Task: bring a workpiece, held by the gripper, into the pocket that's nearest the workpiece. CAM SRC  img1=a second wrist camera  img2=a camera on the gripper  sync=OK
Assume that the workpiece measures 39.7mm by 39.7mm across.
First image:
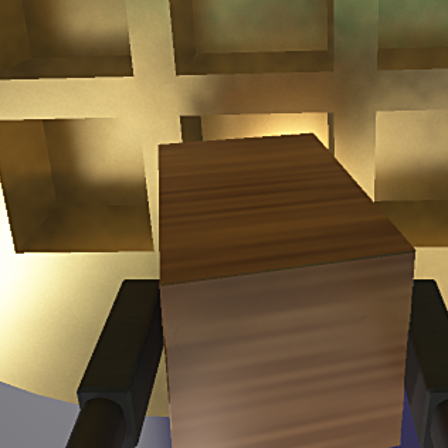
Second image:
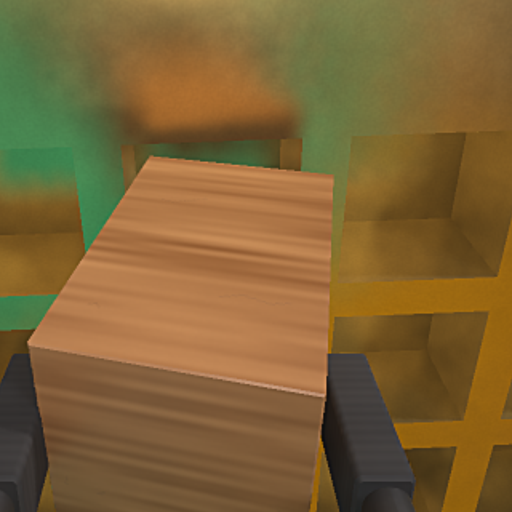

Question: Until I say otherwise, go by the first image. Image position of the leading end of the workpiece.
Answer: (239, 208)

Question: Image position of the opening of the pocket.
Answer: (259, 184)

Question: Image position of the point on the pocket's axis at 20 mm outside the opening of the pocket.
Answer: (254, 219)

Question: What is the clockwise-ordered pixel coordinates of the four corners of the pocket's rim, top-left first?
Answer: (179, 115), (334, 112), (334, 248), (192, 250)

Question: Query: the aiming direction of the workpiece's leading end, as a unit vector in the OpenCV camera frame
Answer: [-0.22, -0.27, 0.94]

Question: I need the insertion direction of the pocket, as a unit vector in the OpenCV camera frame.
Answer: [0.02, -0.29, 0.96]

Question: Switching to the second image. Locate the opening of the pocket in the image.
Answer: (213, 219)

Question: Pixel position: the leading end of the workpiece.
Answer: (236, 241)

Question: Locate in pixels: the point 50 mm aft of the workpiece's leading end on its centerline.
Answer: (185, 419)

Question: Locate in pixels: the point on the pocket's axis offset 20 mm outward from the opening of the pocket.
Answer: (218, 267)

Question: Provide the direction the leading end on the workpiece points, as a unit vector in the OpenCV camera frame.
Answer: [0.22, -0.44, 0.87]

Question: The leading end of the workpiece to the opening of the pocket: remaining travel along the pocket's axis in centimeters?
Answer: 1.18 cm

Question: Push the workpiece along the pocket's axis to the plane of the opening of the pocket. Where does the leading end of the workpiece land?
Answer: (231, 214)

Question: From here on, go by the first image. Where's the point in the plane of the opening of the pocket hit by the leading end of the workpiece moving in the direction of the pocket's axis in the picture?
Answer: (243, 188)

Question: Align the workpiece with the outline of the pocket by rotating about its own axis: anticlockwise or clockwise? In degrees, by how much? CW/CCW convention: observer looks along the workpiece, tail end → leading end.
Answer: Anticlockwise, 2 degrees

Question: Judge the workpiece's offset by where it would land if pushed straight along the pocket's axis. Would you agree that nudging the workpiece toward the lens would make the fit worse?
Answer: No

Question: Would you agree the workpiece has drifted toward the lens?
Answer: No

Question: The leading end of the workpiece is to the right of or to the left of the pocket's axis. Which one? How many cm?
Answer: Left, 0.43 cm

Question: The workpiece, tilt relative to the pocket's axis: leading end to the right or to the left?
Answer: Left

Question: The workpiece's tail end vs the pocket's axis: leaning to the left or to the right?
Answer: Right

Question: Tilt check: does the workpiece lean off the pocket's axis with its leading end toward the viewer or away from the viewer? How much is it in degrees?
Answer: Away, 3 degrees
